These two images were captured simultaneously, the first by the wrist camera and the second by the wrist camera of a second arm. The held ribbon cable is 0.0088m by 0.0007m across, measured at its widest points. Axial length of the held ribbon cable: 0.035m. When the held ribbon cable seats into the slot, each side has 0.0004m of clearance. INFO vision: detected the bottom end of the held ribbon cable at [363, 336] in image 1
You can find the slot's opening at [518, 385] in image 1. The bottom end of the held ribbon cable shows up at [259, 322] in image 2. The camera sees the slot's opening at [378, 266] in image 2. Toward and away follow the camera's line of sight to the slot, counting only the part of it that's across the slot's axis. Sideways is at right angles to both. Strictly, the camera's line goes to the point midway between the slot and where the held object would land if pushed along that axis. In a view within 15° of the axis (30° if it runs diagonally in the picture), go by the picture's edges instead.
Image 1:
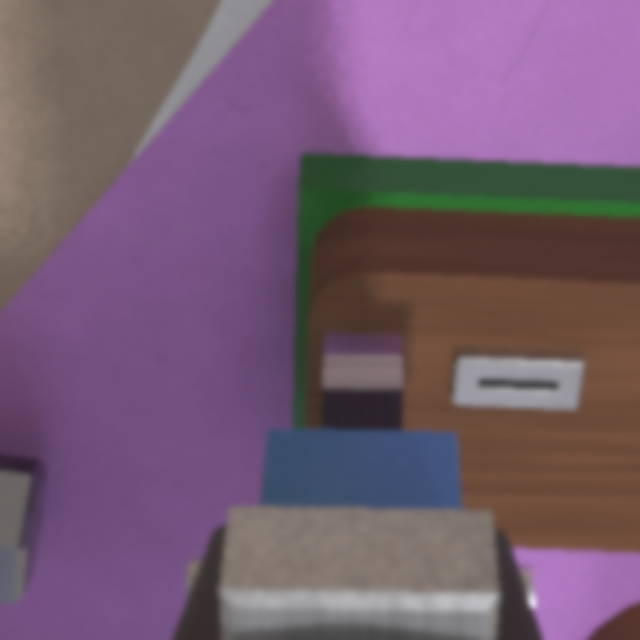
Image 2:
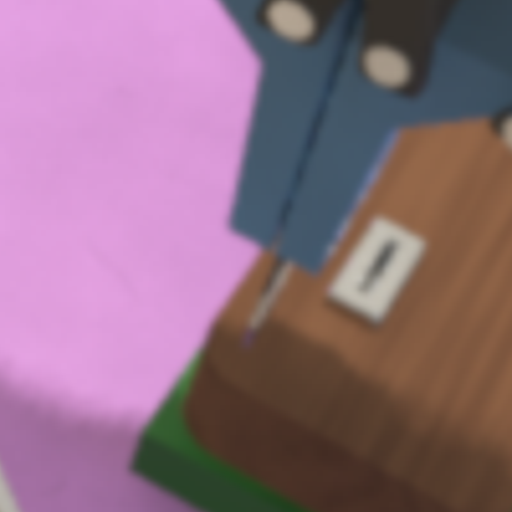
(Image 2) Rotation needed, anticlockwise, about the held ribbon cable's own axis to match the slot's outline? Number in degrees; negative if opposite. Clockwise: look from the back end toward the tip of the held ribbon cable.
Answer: -2
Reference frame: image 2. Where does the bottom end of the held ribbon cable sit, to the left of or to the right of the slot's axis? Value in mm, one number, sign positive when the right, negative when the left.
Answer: -11.0
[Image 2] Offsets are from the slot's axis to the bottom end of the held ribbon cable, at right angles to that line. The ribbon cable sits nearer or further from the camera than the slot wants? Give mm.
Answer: Nearer, 17.5 mm.
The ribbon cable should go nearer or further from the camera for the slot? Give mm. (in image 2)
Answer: Further, 17.5 mm.
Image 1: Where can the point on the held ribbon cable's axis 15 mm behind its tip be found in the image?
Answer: [362, 419]
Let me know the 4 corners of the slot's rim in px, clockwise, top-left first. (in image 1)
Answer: [478, 379], [559, 382], [557, 392], [477, 389]
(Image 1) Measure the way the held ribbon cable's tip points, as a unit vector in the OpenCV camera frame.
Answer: [0.02, -0.58, 0.82]
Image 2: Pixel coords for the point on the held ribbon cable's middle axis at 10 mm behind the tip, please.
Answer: [278, 270]
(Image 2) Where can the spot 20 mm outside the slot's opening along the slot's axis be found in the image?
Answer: [421, 160]
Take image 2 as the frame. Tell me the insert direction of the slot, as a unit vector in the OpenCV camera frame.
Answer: [-0.04, 0.60, 0.80]
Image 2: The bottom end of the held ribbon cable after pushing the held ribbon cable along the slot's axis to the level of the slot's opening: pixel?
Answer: [255, 333]
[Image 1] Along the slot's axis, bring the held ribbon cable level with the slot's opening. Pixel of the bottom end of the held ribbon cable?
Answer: [363, 325]
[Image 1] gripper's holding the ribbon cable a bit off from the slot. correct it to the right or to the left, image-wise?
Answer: to the right
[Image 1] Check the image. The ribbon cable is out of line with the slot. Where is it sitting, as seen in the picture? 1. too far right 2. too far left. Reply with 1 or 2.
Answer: 2
